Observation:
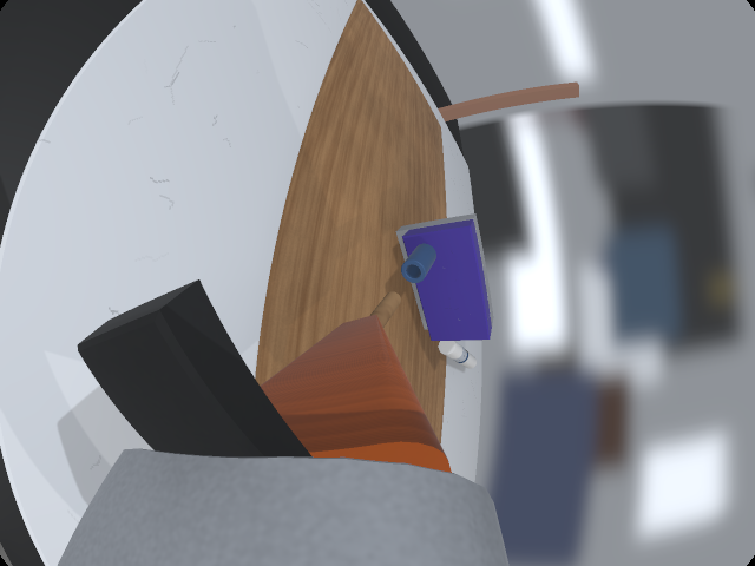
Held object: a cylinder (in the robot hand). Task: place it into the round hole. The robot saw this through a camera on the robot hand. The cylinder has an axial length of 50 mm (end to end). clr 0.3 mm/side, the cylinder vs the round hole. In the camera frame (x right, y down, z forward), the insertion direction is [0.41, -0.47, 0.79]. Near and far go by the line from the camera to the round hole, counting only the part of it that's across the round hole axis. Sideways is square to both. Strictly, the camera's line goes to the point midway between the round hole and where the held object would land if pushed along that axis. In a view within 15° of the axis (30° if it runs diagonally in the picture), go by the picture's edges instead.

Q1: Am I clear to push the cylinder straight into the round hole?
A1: Yes. It's lined up and straight, so push it straight in.
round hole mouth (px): (412, 272)
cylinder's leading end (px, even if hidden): (394, 297)
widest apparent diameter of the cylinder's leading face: 13 px
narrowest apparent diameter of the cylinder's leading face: 10 px
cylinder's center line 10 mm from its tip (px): (385, 309)
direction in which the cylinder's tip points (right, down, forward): [0.41, -0.46, 0.79]
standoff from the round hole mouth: 27.3 mm
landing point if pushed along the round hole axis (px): (412, 271)
